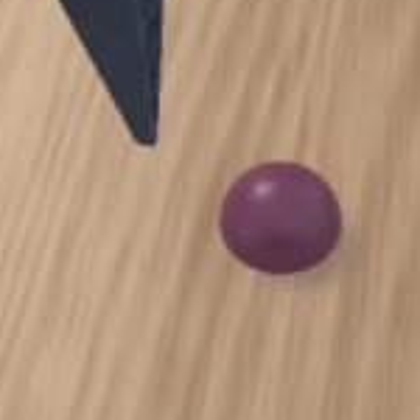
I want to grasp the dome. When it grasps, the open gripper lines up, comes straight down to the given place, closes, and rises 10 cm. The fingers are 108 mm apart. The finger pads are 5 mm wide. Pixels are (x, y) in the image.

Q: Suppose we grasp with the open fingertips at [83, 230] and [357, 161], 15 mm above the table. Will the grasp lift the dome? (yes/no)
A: no
